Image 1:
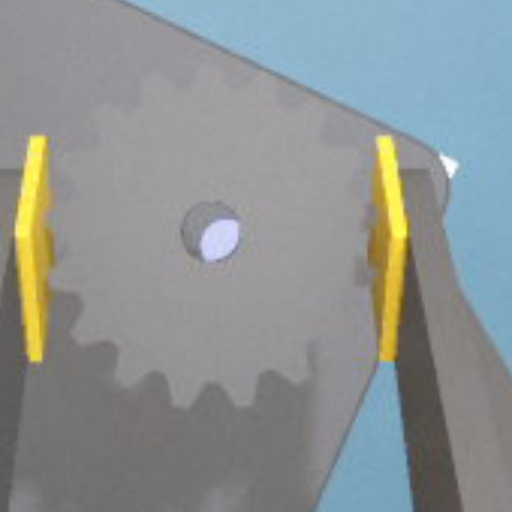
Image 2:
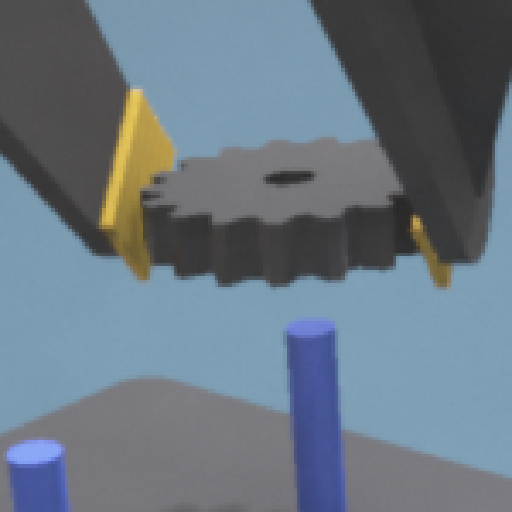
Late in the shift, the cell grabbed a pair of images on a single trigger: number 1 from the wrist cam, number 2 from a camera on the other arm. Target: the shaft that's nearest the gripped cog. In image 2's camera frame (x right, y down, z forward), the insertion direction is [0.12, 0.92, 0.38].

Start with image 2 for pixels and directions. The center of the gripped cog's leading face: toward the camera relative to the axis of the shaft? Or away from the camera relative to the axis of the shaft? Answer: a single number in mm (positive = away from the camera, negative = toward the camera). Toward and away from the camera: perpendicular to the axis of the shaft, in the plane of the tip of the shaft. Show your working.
Leading end at (293, 237), shaft at (309, 327)
Gap along the axis ≈ 10.7 mm
Pushed straight on, it lands at (299, 321)
Its miss has a component of 6.5 px away from the camera
Scale that way ≈ 2.89 px/mm
Offset = 6.5 / 2.89 = 2.2 mm
Final answer: 2.2
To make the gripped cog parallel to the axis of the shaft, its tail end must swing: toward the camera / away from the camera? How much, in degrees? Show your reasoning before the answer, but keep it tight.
Leading end at (293, 237)
10 mm back along its center line: (287, 155)
If it were straight, that would be at (287, 155)
The difference has a component of 0.0 px toward the camera
At about 2.29 px/mm, that's 0.0 / 2.29 = 0.0 mm
Its tail end leans asin(0.0 / 10) = 0° that way
Final answer: 0°
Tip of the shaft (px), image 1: (226, 245)
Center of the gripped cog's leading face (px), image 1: (211, 231)
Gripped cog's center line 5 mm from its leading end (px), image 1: (211, 231)
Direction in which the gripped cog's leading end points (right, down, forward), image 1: [0.00, 0.22, 0.98]
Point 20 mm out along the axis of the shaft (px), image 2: (298, 165)
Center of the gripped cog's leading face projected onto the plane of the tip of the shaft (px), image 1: (211, 230)
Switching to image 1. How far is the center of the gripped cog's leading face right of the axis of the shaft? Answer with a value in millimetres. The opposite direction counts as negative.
-1.8
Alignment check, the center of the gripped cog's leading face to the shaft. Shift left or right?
Right
